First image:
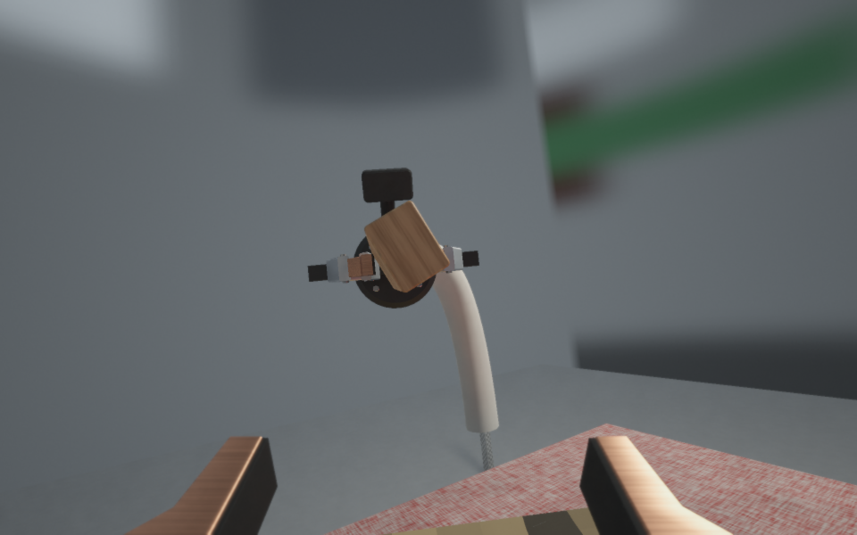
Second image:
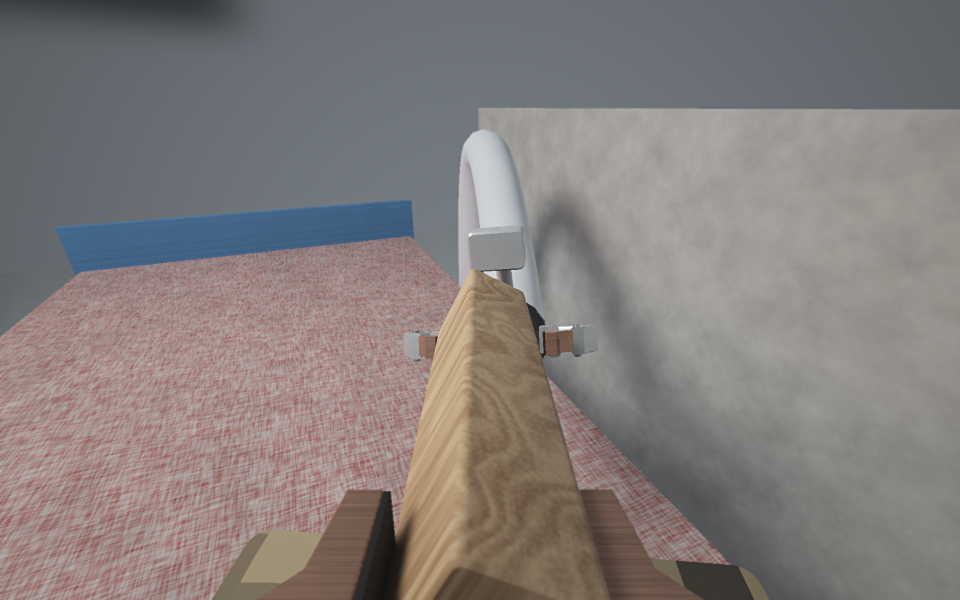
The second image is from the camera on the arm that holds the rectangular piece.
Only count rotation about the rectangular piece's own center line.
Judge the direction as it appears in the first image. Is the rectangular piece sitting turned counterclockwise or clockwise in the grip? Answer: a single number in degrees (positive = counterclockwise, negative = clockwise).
26

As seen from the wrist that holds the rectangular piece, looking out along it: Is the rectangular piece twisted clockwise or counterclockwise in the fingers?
Clockwise

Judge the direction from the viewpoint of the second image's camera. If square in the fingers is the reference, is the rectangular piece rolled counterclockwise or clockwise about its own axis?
Clockwise
